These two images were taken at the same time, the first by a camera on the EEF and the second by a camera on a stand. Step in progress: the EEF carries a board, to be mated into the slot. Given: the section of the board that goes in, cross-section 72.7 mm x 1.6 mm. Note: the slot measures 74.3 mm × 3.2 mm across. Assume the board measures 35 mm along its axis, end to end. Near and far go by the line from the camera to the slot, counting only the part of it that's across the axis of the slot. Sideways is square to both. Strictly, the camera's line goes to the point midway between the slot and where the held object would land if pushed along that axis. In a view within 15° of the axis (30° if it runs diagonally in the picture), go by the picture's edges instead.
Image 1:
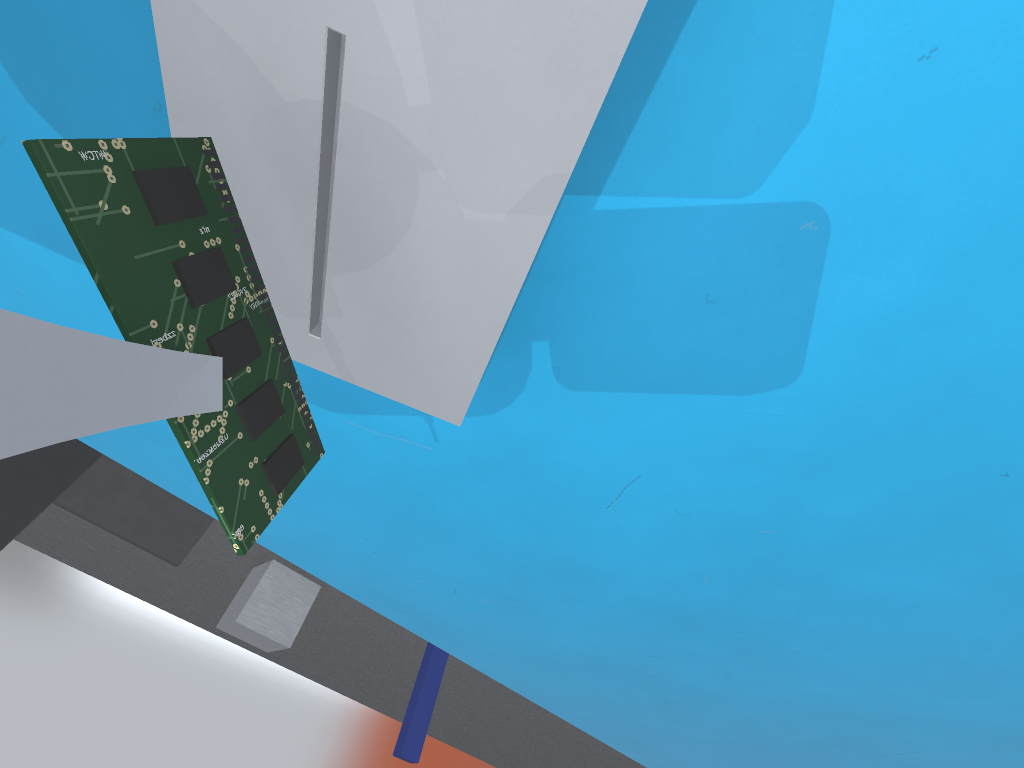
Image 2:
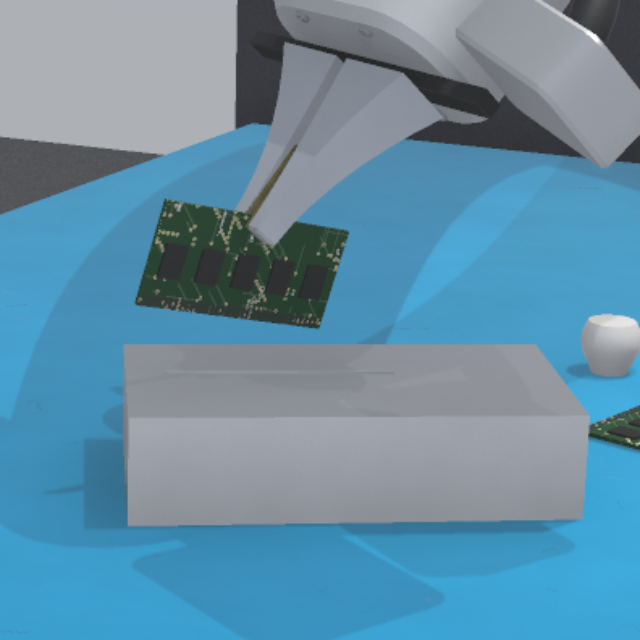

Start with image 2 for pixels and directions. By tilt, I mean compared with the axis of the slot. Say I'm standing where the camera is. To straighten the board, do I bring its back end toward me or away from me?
Toward

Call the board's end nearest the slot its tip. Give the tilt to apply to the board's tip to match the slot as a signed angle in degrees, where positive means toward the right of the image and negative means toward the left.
+15°

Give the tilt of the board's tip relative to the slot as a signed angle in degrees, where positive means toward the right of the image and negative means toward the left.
-15°

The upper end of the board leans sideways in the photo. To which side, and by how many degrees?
Right, 15°

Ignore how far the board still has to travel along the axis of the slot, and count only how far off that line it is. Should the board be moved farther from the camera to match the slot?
Yes

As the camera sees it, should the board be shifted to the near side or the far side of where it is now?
the far side

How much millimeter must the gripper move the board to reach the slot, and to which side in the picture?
17 mm to the right

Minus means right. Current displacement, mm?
17 mm
